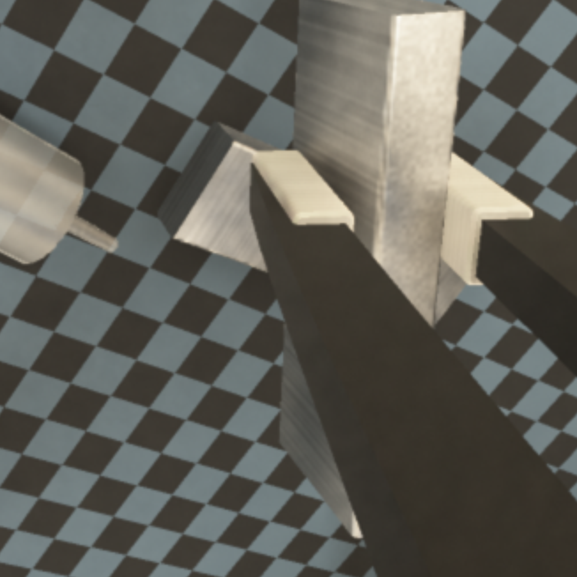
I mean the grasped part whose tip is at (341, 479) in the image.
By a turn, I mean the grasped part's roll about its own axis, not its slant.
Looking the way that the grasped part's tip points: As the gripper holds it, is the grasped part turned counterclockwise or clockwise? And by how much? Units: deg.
13° counterclockwise
